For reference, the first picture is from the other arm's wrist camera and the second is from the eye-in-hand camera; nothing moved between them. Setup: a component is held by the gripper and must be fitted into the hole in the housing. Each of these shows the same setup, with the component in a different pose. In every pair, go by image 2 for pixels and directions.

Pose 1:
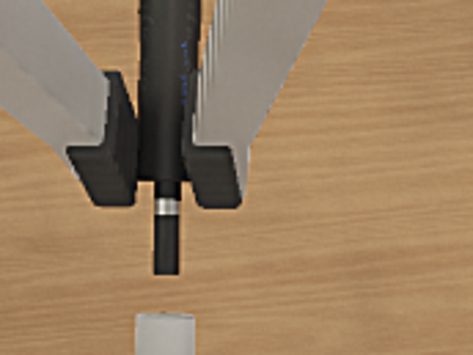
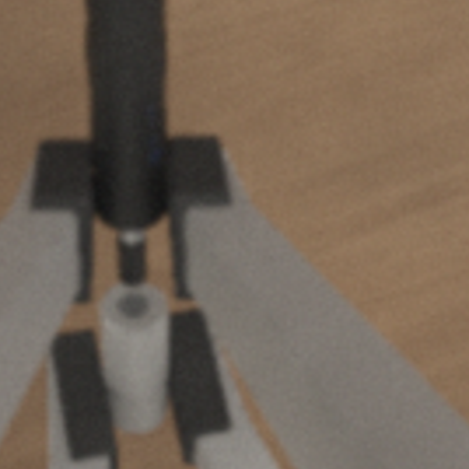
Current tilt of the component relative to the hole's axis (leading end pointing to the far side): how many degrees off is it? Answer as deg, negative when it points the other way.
0

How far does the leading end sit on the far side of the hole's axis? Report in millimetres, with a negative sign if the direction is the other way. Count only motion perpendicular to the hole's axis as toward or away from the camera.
0.0

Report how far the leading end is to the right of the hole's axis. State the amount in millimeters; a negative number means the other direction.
0.0

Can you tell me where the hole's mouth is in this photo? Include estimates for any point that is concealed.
[133, 305]

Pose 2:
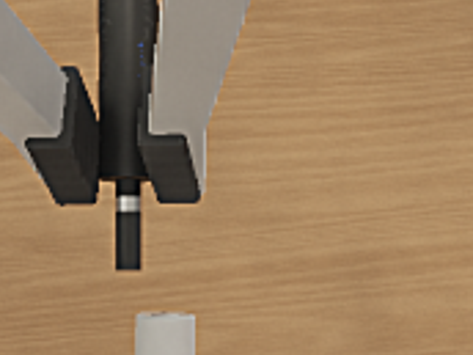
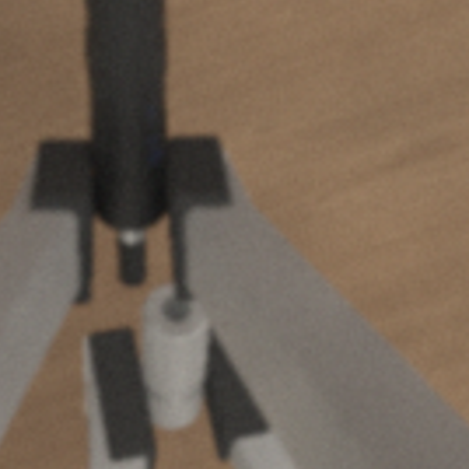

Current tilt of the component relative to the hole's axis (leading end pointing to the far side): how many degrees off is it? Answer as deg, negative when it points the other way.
-4

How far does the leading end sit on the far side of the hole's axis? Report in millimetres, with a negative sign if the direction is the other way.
0.5

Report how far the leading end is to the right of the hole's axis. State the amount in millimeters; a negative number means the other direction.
-5.8

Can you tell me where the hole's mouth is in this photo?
[176, 309]

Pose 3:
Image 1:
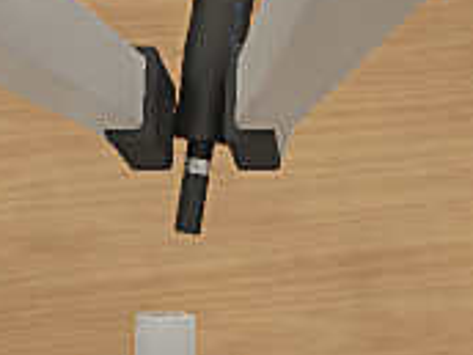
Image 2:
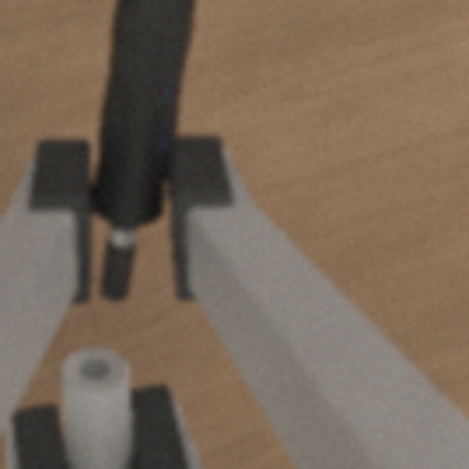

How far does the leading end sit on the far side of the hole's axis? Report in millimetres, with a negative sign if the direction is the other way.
0.8

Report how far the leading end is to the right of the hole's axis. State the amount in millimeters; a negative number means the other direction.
2.8

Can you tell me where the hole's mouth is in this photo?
[94, 369]
